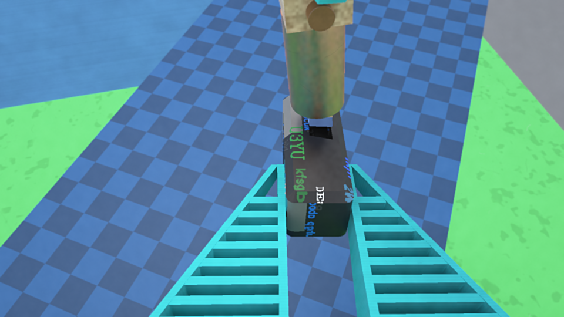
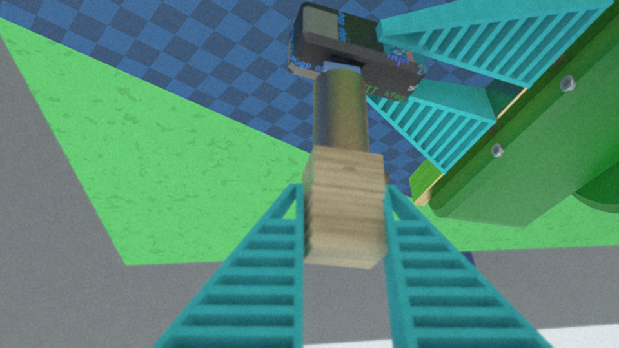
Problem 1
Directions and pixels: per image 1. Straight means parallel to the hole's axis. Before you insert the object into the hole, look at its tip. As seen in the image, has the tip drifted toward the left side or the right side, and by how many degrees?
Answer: The right side, 6 degrees

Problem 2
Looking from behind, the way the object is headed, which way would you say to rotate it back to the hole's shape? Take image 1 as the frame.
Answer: Clockwise.

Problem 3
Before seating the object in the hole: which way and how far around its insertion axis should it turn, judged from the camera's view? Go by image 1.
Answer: clockwise 6°

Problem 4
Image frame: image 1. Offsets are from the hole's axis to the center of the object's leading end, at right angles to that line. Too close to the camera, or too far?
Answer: Too far.

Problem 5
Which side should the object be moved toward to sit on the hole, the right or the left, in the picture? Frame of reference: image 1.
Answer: right

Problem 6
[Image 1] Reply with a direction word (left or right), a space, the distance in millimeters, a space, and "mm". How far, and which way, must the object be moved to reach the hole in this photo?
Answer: right 0.8 mm

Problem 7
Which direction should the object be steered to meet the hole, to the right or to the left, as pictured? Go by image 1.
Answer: It should be steered to the right.

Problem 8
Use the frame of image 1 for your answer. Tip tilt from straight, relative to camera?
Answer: 2° away from the camera.

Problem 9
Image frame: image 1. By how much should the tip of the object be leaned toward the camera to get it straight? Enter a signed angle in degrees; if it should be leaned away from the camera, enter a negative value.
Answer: 2°
